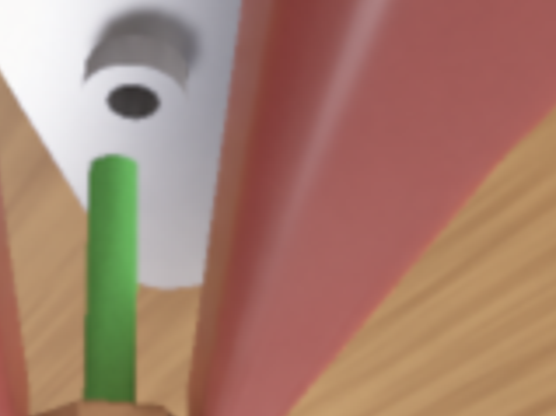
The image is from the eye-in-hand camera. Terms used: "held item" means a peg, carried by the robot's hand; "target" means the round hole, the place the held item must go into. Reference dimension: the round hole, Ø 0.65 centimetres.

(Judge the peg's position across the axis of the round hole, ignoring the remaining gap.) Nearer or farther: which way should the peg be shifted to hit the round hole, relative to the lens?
Farther
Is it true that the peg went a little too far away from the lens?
No
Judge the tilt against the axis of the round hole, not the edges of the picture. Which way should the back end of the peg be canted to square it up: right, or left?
It should be canted left.
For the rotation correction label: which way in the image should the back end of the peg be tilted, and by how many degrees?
Left, 4°
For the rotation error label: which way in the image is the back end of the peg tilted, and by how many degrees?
Right, 4°
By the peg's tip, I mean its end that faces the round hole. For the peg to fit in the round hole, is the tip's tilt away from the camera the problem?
No
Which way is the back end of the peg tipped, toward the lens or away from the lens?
Away from the lens
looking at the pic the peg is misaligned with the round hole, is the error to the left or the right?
to the left
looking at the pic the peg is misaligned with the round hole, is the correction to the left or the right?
to the right
